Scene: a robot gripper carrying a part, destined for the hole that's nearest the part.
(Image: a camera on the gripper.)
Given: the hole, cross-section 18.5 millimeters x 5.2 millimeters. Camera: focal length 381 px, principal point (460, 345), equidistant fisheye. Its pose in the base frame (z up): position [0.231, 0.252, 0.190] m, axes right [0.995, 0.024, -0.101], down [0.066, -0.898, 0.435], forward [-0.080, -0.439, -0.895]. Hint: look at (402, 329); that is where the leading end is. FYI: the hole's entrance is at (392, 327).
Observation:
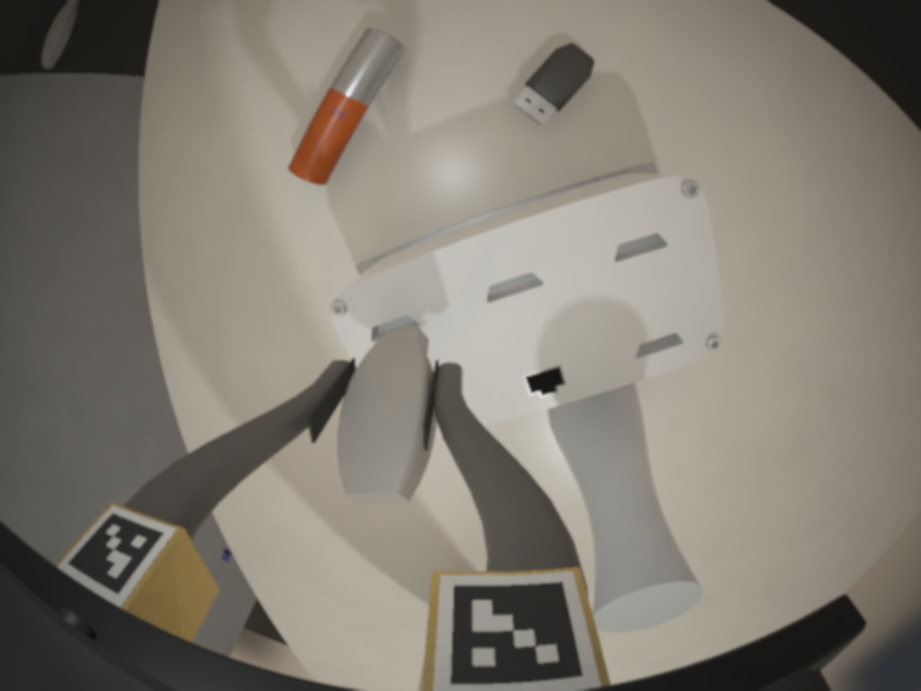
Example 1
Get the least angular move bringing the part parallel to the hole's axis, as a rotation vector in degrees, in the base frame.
[-21, -5, 0]
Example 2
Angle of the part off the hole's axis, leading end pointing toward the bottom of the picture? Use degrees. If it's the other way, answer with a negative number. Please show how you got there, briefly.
Leading end at (402, 329)
50 mm back along its center line: (380, 471)
If it were straight, that would be at (349, 421)
The difference has a component of 58.7 px toward the bottom of the picture
At about 3.26 px/mm, that's 58.7 / 3.26 = 18.0 mm
Its rear end leans asin(18.0 / 50) = 21° that way, so its leading end points toward the top of the picture
Answer: -21
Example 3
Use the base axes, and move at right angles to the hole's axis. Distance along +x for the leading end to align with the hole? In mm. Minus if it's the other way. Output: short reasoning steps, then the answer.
Move right ≈ -3.6 mm, along [1.00, 0.02, 0.00]
Move toward the bottom of the picture ≈ -0.2 mm, along [0.02, -1.00, 0.00]
x: -3.6 × 1.0 + -0.2 × 0.02 = -3.6 mm
Answer: -3.6
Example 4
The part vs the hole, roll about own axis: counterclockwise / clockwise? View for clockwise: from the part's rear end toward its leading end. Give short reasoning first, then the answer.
Across its leading end, its midline runs from (386, 332) to (419, 326)
Matched to the hole, that would run from (387, 334) to (417, 324)
So it's rolled about 9° clockwise
Answer: Clockwise
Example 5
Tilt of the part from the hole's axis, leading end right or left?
Left
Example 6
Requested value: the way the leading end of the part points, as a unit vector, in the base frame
[-0.08, 0.36, -0.93]
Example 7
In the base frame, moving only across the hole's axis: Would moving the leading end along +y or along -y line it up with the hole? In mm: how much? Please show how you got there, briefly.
Move right ≈ -3.6 mm, along [1.00, 0.02, 0.00]
Move toward the bottom of the picture ≈ -0.2 mm, along [0.02, -1.00, 0.00]
y: -3.6 × 0.02 + -0.2 × -1.0 = 0.1 mm
Answer: +y, 0.1 mm
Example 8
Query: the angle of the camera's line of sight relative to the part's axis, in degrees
46°
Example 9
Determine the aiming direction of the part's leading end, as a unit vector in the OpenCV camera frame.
[0.02, -0.73, 0.68]
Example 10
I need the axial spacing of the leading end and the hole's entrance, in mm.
0.7 mm
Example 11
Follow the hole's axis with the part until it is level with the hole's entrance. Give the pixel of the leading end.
(403, 328)
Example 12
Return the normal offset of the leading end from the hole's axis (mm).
3.6 mm
